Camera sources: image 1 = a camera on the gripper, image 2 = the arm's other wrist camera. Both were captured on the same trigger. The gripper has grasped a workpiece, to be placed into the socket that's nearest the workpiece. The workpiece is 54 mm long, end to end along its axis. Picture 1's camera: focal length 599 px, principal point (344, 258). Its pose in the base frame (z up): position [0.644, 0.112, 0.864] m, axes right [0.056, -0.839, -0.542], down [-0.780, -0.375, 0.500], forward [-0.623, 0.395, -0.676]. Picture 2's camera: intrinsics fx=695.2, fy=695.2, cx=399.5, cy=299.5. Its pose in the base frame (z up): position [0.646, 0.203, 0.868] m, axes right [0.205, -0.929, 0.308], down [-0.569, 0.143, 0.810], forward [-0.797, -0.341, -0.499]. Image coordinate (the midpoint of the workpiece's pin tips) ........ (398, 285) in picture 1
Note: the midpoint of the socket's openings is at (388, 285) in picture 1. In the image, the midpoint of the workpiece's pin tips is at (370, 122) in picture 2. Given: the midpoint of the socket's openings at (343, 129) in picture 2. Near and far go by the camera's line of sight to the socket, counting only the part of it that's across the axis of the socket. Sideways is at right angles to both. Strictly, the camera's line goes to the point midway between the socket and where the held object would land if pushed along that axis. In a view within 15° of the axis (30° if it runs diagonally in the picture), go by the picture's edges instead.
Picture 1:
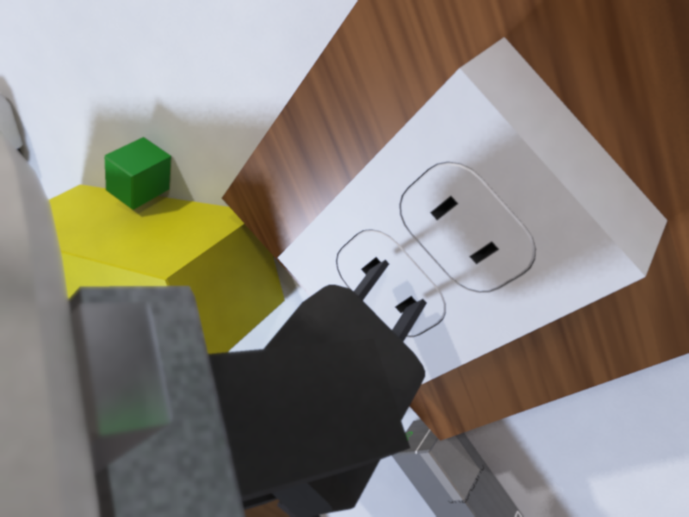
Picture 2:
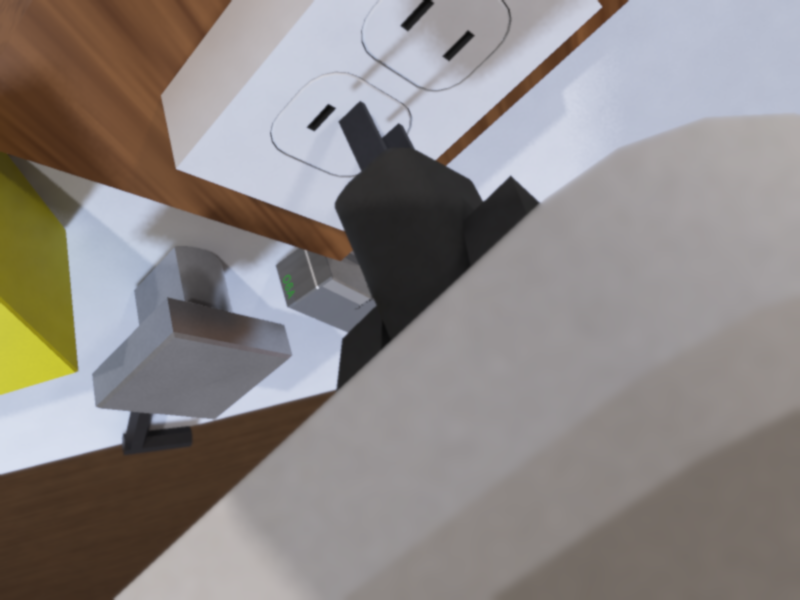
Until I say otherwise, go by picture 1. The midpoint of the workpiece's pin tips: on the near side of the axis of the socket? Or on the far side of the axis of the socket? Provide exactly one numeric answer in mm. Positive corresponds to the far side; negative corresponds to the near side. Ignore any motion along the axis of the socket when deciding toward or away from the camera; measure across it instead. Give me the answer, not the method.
-6.0

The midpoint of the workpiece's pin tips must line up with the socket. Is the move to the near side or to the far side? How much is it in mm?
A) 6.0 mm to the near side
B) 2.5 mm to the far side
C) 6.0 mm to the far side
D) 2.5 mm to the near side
C

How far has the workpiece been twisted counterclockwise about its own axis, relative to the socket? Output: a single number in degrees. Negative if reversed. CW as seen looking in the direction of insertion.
-3

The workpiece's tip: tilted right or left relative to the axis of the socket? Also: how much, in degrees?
6° left

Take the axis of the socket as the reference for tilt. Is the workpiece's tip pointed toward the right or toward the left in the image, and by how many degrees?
Toward the left, 6°

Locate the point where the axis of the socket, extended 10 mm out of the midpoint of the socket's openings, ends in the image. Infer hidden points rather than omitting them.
(367, 308)

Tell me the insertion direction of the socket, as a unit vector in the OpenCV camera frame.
[0.54, -0.50, 0.68]

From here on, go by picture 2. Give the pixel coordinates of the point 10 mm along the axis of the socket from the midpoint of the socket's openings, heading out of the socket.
(356, 163)

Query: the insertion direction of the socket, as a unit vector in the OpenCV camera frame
[-0.31, -0.81, 0.50]

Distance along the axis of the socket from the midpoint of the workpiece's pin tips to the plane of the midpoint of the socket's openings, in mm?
3.5 mm

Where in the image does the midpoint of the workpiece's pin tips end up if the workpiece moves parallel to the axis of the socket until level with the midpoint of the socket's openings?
(366, 110)

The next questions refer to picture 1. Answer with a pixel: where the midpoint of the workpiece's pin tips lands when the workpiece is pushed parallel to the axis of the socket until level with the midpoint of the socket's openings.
(405, 277)
